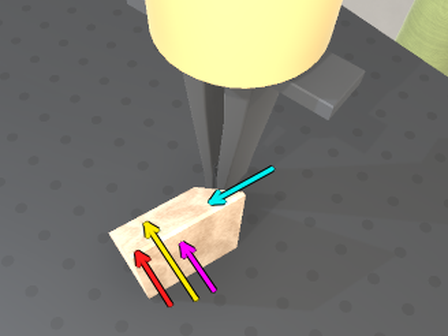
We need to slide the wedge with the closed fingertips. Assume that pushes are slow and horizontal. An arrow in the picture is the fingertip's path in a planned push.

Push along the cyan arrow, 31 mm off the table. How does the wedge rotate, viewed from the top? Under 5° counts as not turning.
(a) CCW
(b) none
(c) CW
b
